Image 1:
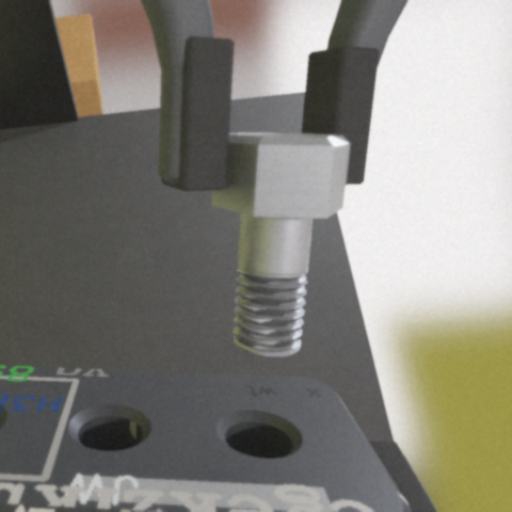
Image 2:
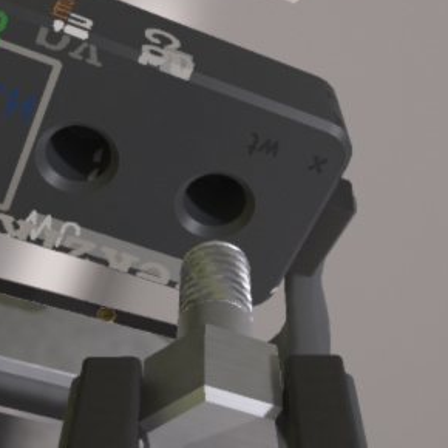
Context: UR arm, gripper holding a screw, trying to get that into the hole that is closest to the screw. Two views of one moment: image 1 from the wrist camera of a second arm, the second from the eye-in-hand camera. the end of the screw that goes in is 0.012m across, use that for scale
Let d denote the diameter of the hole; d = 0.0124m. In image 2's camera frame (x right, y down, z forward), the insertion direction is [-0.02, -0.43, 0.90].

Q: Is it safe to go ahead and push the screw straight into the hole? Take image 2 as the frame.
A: Yes. It's lined up and straight, so guide it straight in.
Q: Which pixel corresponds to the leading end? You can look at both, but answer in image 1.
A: [266, 343]
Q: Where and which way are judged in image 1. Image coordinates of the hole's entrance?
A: [259, 432]
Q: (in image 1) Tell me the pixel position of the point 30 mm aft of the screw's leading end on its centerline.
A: [279, 174]
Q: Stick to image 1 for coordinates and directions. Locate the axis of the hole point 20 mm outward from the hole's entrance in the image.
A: [267, 332]
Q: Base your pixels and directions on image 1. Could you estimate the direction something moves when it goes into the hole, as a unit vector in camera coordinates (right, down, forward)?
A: [-0.01, 0.97, 0.24]
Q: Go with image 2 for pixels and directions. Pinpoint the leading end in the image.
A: [214, 266]
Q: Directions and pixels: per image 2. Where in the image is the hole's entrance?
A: [214, 205]
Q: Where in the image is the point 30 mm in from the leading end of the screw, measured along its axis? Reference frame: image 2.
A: [215, 411]
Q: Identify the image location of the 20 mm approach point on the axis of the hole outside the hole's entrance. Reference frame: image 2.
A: [214, 275]
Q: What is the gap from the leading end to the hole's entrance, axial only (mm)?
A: 17.7 mm
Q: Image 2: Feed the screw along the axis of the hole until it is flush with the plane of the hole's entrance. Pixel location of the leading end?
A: [214, 205]
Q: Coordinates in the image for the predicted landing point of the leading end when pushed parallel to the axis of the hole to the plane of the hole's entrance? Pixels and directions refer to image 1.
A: [259, 432]
